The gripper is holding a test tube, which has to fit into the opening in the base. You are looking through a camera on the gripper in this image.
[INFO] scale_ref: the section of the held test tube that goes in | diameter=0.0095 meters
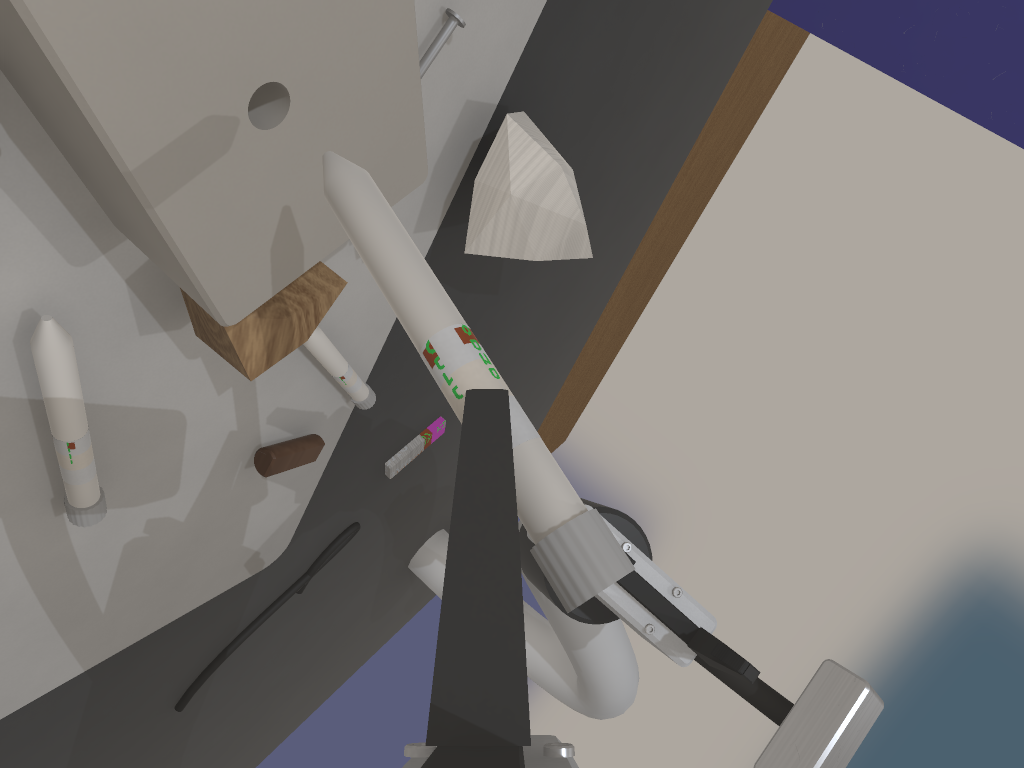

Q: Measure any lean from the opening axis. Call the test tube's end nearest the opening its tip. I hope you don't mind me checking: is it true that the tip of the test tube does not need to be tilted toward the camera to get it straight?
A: No
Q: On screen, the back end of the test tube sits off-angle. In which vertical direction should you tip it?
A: Up
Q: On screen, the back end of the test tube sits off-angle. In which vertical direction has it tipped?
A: Down
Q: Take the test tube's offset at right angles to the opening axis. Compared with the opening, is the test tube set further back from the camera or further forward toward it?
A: Further forward
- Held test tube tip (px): (328, 156)
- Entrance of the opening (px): (269, 106)
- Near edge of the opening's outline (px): (253, 93)
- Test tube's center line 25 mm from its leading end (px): (387, 250)
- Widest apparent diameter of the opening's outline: 51 px
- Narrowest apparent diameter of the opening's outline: 39 px
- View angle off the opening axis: 46°
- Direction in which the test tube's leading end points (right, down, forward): [-0.52, -0.79, 0.32]
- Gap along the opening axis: 20.0 mm
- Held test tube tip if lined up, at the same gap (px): (336, 157)
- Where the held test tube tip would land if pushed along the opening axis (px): (261, 104)
